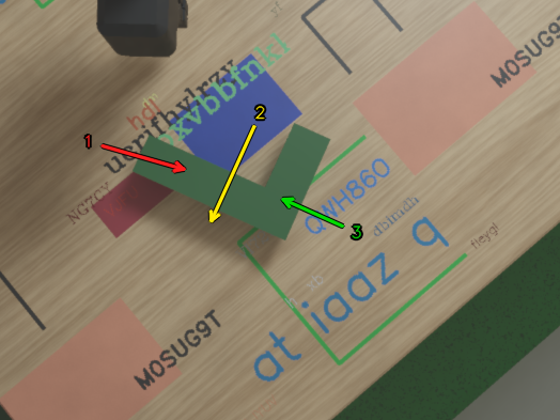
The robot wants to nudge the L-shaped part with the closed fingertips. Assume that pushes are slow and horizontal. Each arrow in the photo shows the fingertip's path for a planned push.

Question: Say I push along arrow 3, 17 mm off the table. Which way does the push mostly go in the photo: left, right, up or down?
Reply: left

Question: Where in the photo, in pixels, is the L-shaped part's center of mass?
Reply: (241, 181)

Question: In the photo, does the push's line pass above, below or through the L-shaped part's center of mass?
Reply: Through it

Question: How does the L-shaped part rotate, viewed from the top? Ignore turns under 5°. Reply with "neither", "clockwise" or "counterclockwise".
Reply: neither
